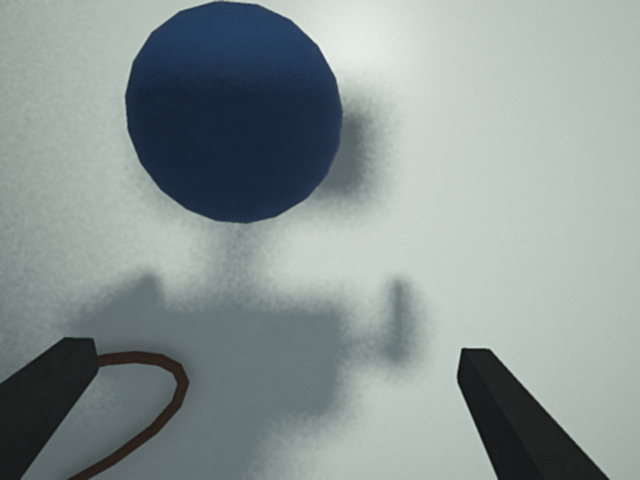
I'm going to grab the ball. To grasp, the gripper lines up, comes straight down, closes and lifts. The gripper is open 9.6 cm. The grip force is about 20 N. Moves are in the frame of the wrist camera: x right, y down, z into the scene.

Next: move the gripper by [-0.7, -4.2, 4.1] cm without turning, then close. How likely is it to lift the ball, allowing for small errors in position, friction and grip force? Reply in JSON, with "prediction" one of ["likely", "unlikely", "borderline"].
{"prediction": "unlikely"}
